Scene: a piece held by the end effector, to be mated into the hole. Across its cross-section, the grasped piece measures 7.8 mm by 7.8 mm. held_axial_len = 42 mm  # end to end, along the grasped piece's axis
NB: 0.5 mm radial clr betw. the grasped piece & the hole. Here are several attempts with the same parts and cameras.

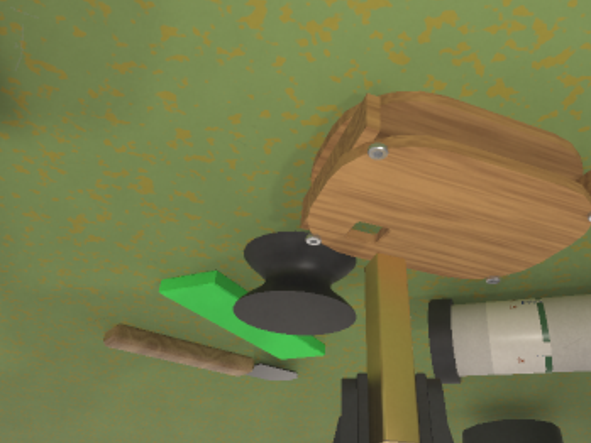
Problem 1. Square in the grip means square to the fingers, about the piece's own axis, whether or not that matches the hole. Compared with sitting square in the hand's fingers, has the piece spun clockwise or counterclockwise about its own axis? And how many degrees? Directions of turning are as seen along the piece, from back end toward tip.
22° clockwise
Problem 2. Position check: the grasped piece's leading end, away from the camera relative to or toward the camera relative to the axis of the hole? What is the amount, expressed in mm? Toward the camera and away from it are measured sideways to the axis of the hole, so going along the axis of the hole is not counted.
4 mm toward

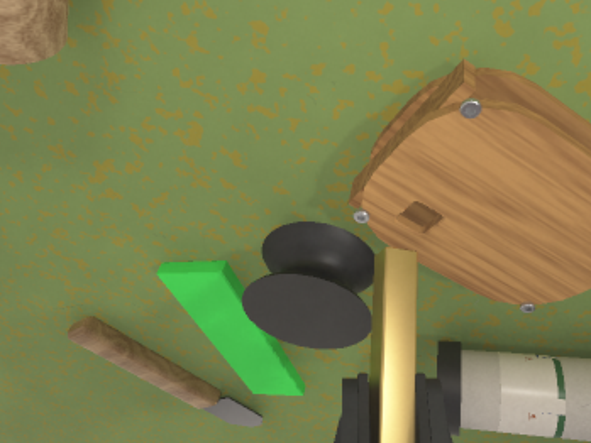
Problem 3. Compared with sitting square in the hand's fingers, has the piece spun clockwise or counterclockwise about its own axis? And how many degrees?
17° clockwise
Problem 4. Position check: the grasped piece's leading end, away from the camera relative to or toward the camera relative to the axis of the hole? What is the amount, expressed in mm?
2 mm toward
